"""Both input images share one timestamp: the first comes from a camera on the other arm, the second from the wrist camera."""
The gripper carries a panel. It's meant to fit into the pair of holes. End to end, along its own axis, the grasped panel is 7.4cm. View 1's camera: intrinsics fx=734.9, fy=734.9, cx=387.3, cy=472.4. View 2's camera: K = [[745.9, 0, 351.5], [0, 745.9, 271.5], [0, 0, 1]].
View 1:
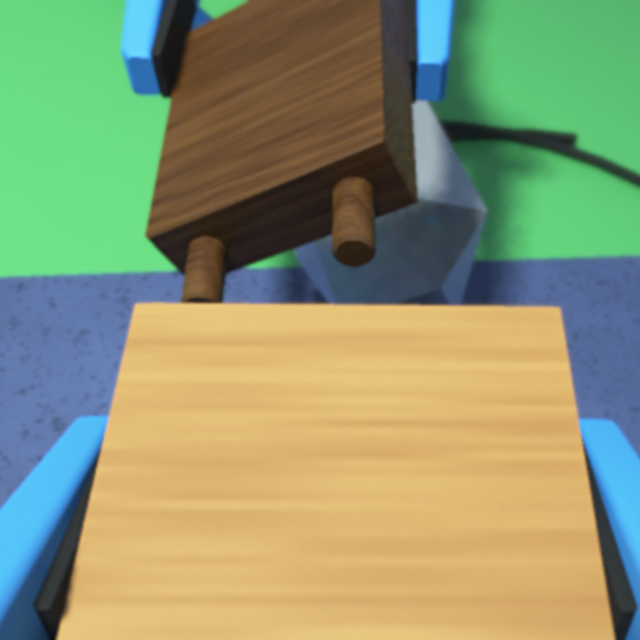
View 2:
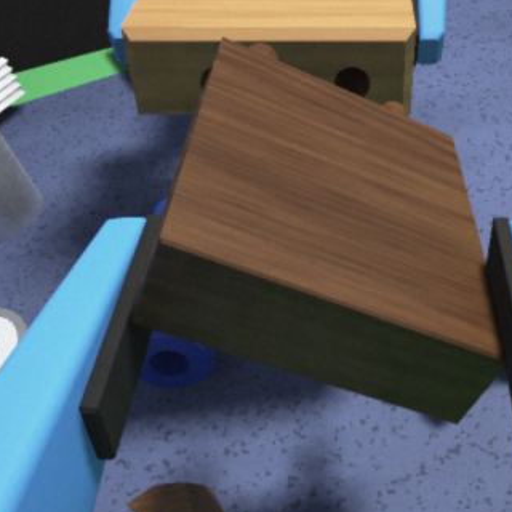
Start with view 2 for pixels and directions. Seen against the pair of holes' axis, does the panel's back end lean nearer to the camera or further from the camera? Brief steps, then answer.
Tip at (327, 88)
50 mm back along its center line: (326, 230)
If it were straight, that would be at (320, 239)
The difference has a component of 9.5 px nearer to the camera
At about 5.33 px/mm, that's 9.5 / 5.33 = 1.8 mm
Its back end leans asin(1.8 / 50) = 2° that way, so its tip points further from the camera
So: nearer
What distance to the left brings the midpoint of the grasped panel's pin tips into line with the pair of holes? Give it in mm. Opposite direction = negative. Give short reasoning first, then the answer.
Tip at (327, 88), pair of holes at (285, 84)
Gap along the axis ≈ 10.1 mm
Pushed straight in, it lands at (329, 66)
Its miss has a component of 41.8 px to the right
Scale that way ≈ 4.7 px/mm
Offset = 41.8 / 4.7 = 8.9 mm
So: +8.9
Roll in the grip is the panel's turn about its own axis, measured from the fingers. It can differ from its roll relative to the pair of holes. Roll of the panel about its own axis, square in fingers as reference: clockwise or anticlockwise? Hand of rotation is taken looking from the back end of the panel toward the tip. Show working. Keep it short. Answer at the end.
Across its tip, its midline runs from (245, 52) to (405, 121)
Square in the fingers, that would run from (239, 88) to (415, 87)
So it's rolled about 25° clockwise
So: clockwise
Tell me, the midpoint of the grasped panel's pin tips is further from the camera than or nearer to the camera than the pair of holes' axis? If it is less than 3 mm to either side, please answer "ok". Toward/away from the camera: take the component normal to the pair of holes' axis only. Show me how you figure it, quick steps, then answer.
View 2: tip at (327, 88), pair of holes at (285, 84)
View 1: tip at (274, 282), pair of holes at (332, 347)
Let g be the gap along the axis, d the offset away from view 2's camera, and s the offset to the right in view 2
s ≈ 8.9 mm
In view 2 it looks -0.7 mm out along the axis: 0.44 g + 0.89 d - 0.05 s = -0.7
In view 1 it looks 9.8 mm out along the axis: 0.76 g - 0.63 d - 0.13 s = 9.8
Solving: g = 10.1 mm, d = -5.3 mm
So: nearer
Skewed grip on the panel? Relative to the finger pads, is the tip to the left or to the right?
left
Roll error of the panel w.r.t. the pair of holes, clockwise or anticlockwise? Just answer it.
clockwise
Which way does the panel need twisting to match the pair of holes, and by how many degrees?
Counterclockwise, 25°
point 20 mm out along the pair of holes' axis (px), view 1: (336, 258)
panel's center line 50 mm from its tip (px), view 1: (287, 89)
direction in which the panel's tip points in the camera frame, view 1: [0.02, 0.88, -0.48]
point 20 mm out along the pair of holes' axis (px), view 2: (278, 130)
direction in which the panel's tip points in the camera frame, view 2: [-0.02, -0.62, 0.79]
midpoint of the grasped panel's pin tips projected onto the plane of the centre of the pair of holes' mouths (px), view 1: (269, 329)
